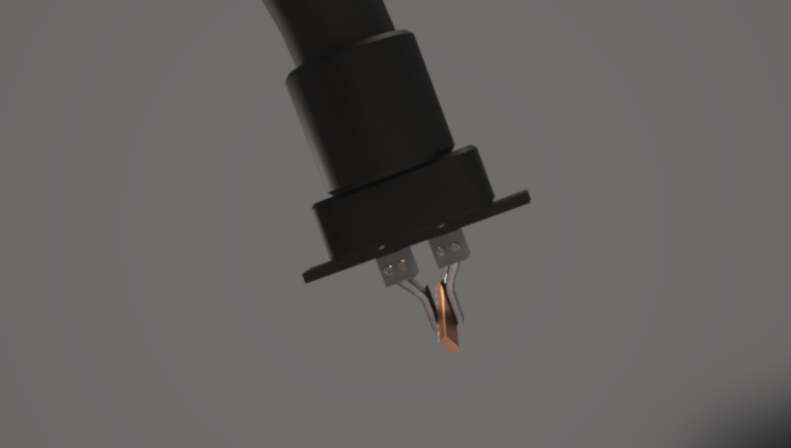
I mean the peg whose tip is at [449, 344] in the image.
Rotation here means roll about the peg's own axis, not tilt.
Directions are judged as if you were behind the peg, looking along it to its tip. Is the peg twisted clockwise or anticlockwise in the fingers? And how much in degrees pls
clockwise, 22.2°
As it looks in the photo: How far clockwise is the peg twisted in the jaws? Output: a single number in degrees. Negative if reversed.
-22.2
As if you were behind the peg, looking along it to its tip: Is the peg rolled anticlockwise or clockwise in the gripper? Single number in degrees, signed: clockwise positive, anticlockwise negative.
22.2
